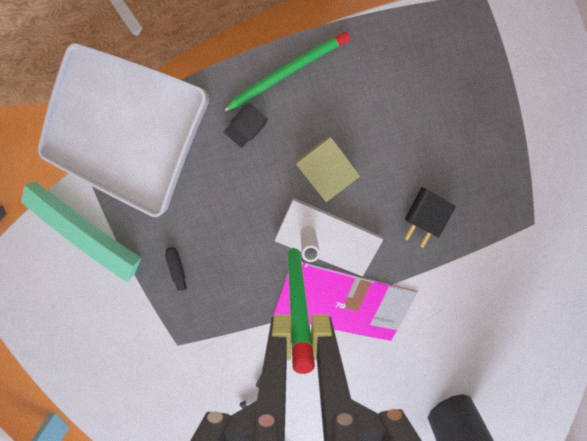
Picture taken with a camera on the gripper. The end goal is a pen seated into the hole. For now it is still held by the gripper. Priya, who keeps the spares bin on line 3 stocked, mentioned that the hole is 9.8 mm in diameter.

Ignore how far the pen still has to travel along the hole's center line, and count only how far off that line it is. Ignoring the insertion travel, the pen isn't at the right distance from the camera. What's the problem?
It's too close to the camera.
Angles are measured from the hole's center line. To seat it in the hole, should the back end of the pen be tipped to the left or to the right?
left
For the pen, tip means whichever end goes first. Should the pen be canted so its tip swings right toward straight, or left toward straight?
Right
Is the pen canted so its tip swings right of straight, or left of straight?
Left
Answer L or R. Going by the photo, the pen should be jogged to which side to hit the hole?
R
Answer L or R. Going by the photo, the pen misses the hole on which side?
L
